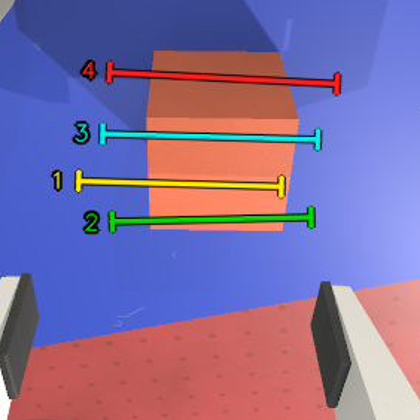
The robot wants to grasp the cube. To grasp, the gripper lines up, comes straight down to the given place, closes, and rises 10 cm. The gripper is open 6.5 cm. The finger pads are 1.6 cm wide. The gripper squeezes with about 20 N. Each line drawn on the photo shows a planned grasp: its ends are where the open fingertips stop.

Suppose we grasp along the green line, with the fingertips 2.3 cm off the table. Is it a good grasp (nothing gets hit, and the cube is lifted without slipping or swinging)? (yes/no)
no
